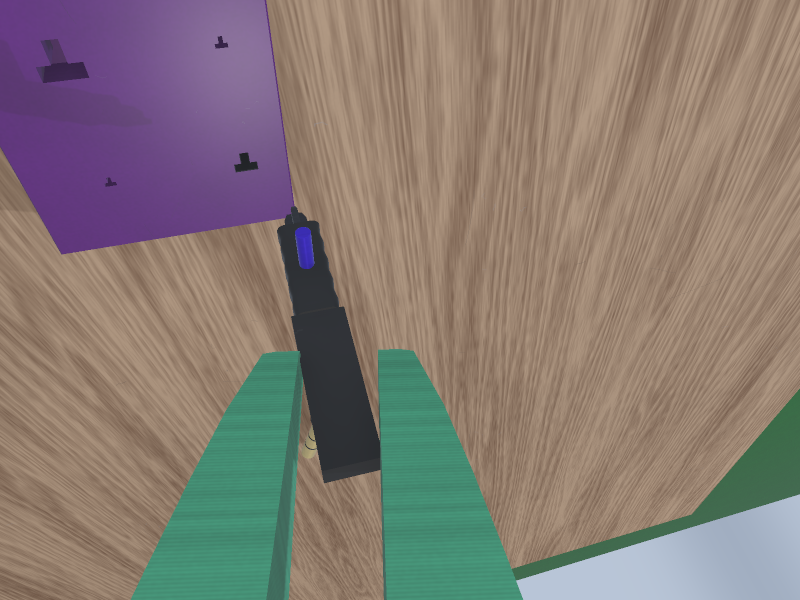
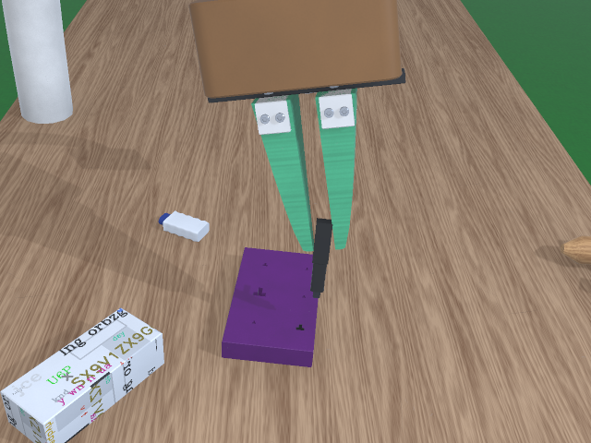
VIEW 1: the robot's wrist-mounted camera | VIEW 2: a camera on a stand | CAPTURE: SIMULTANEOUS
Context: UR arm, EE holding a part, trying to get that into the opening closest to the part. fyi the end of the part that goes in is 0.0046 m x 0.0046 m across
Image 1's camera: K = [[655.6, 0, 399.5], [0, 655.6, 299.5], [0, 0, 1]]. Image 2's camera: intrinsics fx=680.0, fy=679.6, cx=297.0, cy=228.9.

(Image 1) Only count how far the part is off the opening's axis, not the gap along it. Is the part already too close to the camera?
Yes
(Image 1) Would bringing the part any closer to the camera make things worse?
Yes
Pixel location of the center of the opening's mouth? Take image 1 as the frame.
(245, 162)
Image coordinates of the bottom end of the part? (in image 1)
(293, 211)
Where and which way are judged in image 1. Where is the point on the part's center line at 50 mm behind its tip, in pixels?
(343, 424)
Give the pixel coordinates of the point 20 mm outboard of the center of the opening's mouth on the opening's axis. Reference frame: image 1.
(256, 222)
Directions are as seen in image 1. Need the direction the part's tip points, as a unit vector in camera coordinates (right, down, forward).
[-0.25, -0.77, 0.59]
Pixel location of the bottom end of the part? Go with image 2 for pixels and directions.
(316, 296)
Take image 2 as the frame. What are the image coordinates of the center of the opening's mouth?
(300, 327)
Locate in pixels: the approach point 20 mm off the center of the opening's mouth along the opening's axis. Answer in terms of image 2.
(302, 304)
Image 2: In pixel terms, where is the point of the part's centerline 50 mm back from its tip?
(323, 232)
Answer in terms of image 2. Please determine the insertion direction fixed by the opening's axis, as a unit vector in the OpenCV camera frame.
[-0.07, 0.81, 0.58]
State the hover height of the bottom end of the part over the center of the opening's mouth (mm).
23.4 mm
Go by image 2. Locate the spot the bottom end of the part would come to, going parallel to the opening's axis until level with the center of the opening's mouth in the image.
(313, 323)
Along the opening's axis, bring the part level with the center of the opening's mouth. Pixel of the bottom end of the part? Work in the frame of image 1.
(277, 141)
